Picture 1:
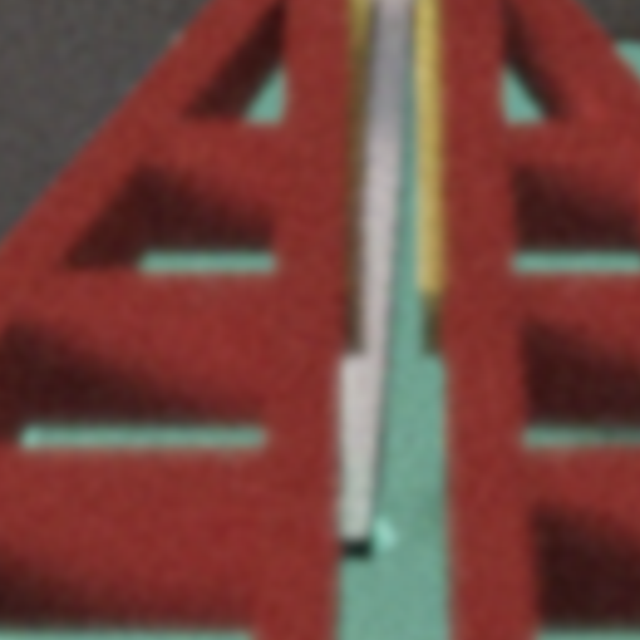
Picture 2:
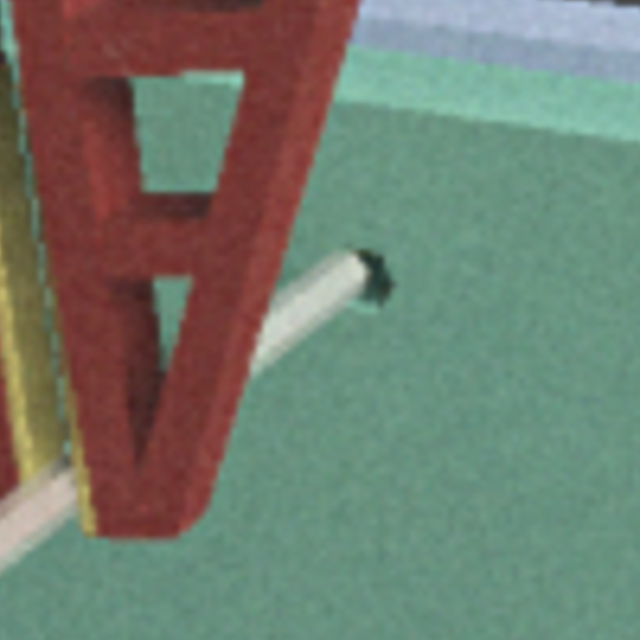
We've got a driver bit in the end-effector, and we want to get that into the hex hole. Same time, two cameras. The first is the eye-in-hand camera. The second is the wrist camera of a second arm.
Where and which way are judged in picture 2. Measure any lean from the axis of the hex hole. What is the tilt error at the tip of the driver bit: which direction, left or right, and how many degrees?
Right, 3°
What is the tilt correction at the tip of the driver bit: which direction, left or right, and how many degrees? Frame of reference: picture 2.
Left, 3°
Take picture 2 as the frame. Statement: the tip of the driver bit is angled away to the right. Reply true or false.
true
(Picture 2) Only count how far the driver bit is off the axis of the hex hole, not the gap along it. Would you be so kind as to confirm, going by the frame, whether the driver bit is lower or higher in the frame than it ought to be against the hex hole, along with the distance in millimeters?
Higher, 1 mm
